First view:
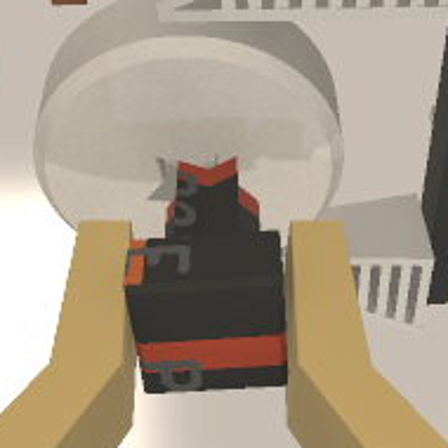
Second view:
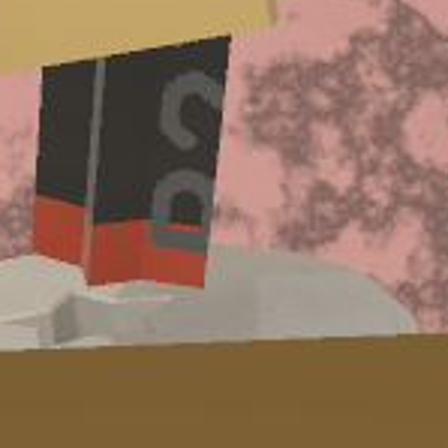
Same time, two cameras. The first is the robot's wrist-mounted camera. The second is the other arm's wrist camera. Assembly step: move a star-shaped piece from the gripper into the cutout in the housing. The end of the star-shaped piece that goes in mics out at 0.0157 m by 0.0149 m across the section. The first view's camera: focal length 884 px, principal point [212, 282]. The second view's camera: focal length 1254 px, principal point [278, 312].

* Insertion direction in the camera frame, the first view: [0.00, -0.76, 0.65]

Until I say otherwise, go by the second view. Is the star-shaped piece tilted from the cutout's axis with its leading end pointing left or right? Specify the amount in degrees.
9° left

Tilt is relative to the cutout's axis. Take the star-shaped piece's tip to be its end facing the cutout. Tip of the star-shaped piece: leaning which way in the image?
Left

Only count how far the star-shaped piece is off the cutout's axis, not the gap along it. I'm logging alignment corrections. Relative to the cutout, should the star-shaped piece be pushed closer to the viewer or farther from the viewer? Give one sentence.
It should be pushed farther from the viewer.
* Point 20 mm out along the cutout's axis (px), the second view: [69, 92]
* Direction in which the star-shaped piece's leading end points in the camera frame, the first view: [0.00, -0.65, 0.76]

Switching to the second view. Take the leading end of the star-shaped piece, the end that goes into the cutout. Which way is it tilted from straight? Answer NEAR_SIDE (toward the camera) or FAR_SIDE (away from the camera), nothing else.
FAR_SIDE

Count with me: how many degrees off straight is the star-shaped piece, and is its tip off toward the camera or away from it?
2 degrees, away from the camera.
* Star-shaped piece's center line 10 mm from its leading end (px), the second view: [137, 148]
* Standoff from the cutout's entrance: 5.8 mm
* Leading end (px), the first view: [211, 191]
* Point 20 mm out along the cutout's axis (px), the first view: [188, 273]
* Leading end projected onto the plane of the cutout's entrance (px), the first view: [211, 168]
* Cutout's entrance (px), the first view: [190, 187]
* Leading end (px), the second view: [127, 263]
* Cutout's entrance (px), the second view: [89, 315]

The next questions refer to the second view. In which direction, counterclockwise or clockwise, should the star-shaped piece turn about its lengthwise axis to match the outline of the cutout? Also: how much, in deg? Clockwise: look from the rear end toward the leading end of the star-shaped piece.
1° clockwise

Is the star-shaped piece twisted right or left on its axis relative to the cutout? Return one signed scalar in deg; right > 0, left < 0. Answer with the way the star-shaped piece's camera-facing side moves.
1
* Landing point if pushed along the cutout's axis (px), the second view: [132, 327]
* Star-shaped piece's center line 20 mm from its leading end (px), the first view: [210, 267]
